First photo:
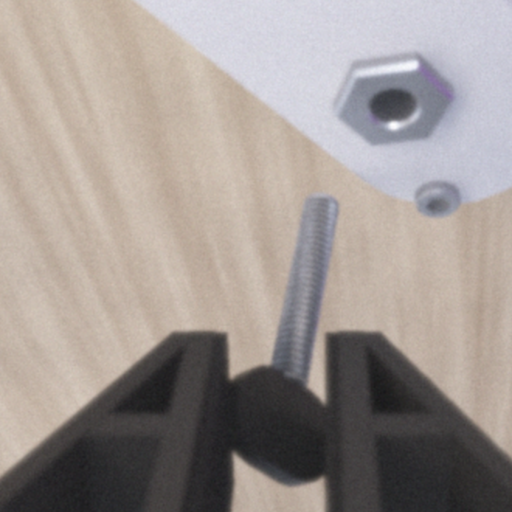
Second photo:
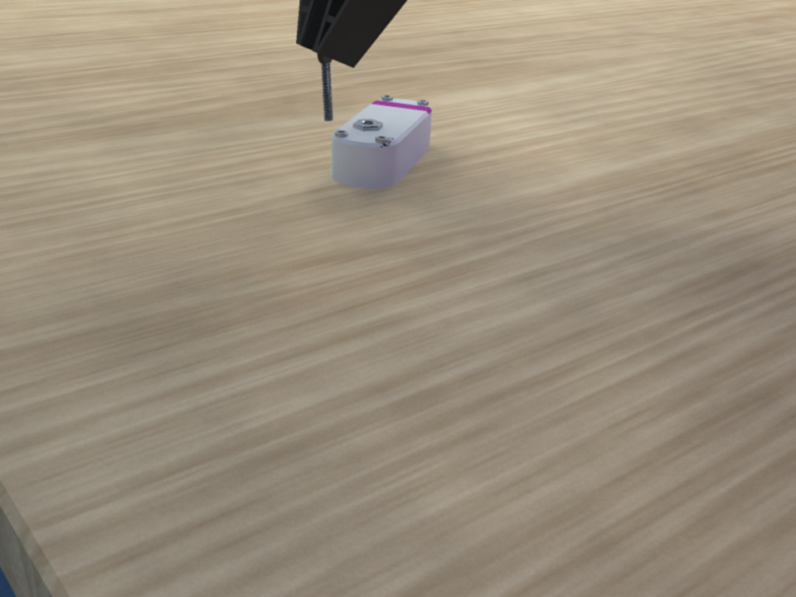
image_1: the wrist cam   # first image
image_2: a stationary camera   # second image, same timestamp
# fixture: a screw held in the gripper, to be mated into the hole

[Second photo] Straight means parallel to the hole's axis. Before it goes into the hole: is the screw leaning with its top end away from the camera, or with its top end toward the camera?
away
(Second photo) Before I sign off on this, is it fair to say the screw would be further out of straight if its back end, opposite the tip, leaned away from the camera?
Yes
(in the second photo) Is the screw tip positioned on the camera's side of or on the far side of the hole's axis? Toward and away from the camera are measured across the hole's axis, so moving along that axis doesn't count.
Camera's side
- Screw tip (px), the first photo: [322, 203]
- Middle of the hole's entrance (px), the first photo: [393, 108]
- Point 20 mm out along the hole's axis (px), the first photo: [406, 274]
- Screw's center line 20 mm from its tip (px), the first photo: [291, 362]
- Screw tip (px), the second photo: [328, 120]
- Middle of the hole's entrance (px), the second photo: [368, 122]
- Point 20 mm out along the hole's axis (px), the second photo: [369, 72]
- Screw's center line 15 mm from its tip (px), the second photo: [326, 82]
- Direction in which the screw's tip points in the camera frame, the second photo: [0.03, 0.94, 0.34]
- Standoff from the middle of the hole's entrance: 0.4 mm
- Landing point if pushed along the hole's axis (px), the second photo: [328, 121]
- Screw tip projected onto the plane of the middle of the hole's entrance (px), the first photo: [322, 200]
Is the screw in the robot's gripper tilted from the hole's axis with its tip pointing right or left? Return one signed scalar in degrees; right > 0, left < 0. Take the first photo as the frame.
9
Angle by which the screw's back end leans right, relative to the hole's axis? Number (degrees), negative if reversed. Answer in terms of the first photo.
-9
